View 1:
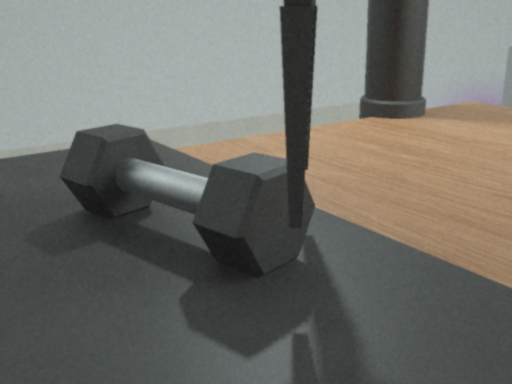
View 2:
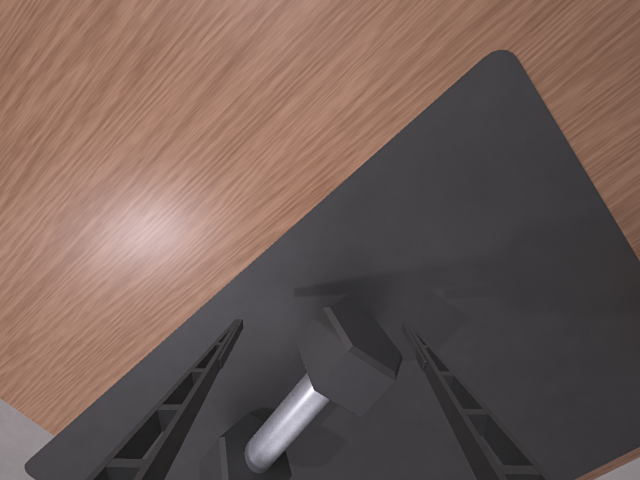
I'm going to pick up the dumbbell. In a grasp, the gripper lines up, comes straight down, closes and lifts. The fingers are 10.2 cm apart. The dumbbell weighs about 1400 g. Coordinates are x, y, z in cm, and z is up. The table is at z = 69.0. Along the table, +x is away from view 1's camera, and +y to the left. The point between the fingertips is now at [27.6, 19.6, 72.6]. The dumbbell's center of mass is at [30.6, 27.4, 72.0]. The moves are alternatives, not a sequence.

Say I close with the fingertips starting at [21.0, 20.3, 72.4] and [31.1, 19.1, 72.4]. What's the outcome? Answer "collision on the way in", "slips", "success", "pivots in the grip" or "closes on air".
slips

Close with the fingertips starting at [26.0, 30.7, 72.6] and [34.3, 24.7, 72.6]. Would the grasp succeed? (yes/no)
no
